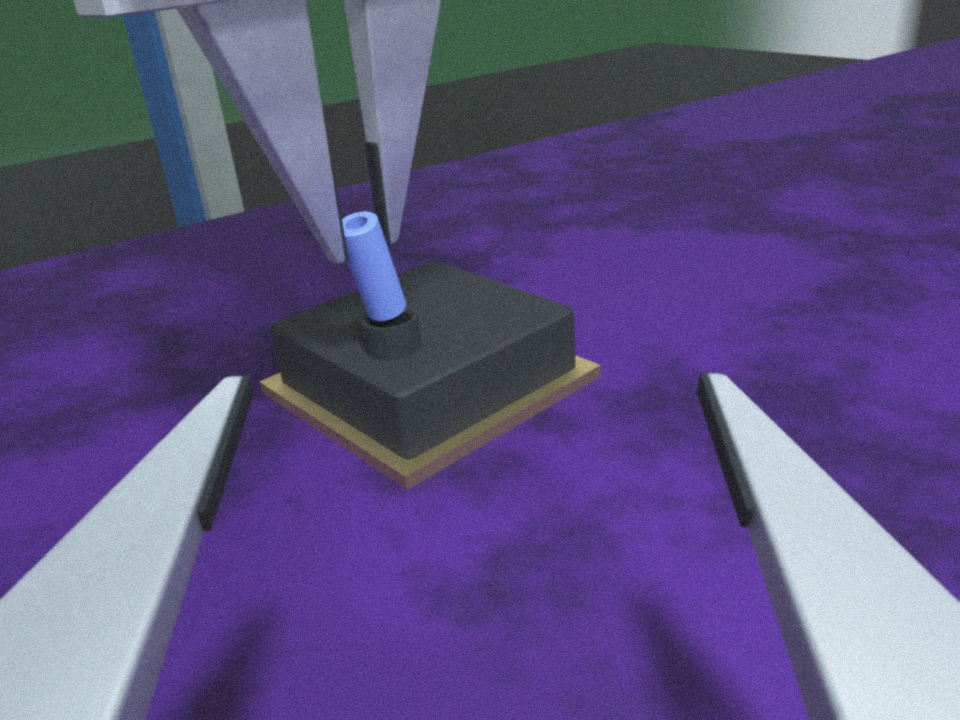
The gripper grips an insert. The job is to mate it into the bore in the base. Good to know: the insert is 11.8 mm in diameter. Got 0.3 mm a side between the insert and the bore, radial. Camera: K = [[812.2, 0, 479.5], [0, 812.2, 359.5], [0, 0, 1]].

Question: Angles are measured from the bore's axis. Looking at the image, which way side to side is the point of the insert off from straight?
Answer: Right

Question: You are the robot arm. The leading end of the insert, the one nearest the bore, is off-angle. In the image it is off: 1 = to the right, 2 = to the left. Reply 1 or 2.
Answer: 1

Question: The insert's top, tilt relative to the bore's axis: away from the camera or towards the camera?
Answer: Towards

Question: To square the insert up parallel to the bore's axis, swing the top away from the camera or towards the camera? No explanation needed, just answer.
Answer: Away
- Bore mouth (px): x=389, y=316
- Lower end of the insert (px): x=386, y=307
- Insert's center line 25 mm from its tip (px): x=361, y=237
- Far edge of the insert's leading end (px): x=384, y=296
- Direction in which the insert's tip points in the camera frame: [0.20, 0.73, 0.65]
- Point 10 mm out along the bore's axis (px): x=384, y=285
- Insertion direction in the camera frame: [0.08, 0.88, 0.47]
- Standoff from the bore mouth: 3.3 mm
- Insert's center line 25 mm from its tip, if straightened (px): x=374, y=226
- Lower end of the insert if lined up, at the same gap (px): x=387, y=306
